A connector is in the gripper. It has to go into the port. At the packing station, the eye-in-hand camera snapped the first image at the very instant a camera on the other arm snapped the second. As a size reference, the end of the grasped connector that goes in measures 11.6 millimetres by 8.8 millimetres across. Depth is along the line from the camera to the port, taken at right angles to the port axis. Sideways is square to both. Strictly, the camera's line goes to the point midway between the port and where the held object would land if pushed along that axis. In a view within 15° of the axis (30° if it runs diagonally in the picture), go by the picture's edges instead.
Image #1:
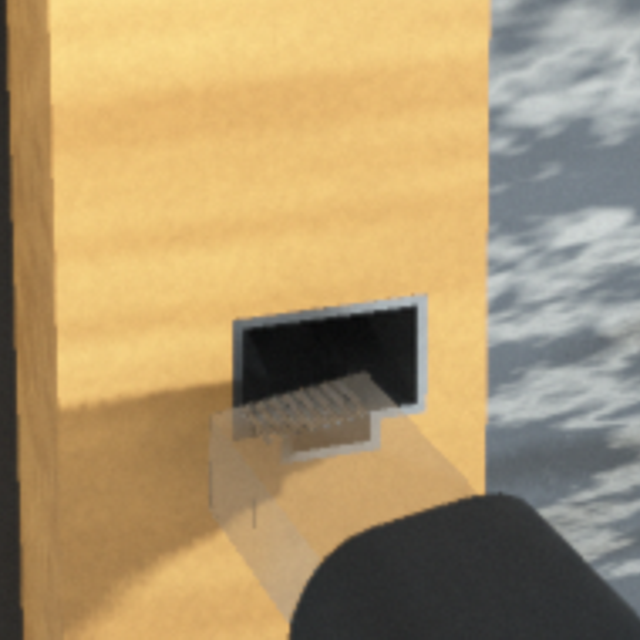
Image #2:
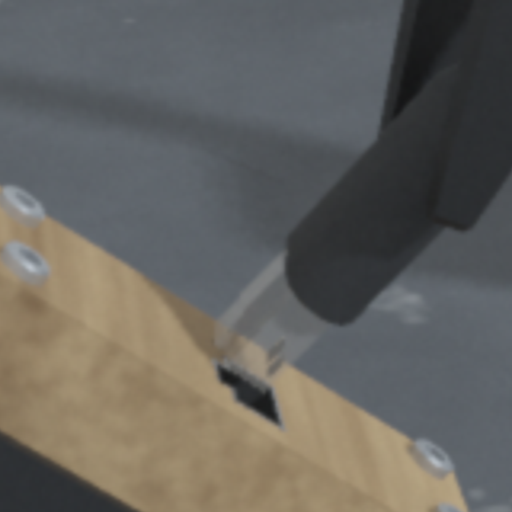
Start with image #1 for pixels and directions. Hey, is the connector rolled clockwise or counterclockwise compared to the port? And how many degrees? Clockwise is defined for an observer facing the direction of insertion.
clockwise, 1 deg
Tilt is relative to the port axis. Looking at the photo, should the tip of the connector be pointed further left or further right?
It should be pointed further right.
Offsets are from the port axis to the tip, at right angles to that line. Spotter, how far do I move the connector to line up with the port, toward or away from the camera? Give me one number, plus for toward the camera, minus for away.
+1 mm
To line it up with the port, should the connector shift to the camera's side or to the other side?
the camera's side
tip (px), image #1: [286, 438]
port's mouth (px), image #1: [330, 366]
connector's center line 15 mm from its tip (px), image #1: [417, 598]
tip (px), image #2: [245, 356]
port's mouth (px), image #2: [253, 393]
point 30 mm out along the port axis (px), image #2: [395, 214]
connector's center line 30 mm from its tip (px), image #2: [394, 200]
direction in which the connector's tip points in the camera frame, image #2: [-0.55, 0.57, 0.61]
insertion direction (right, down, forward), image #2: [-0.54, 0.70, 0.46]
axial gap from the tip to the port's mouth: 3 mm
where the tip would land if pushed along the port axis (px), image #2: [234, 370]
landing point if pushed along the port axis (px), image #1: [274, 412]
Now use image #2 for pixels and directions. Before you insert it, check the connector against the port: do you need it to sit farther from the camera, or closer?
Closer
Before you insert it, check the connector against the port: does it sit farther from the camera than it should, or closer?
Farther
